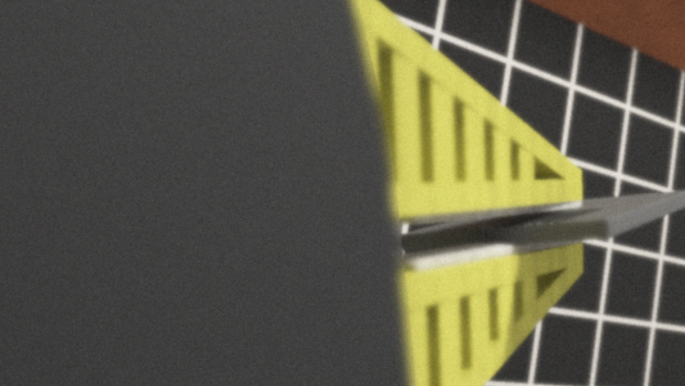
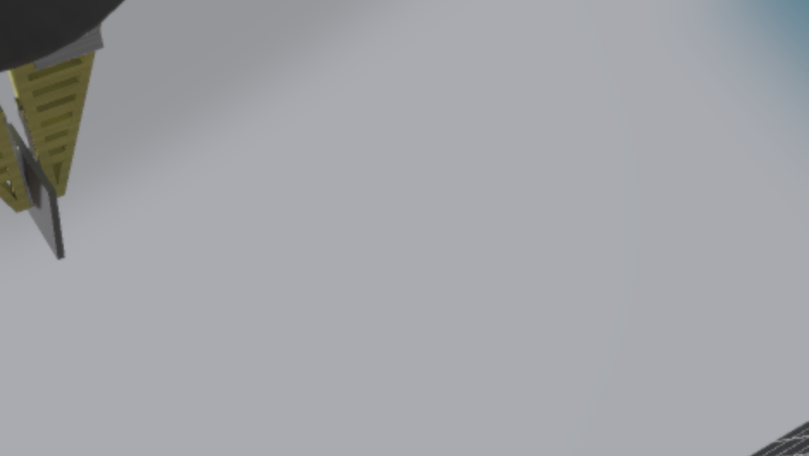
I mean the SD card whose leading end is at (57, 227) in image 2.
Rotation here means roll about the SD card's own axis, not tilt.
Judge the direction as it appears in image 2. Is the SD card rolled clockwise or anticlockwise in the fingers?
clockwise
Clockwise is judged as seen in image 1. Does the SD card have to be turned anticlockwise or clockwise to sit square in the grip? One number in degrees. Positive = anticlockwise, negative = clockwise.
-6
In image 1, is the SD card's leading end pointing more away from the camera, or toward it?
away
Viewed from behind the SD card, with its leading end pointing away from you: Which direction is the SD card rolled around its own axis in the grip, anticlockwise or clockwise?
anticlockwise
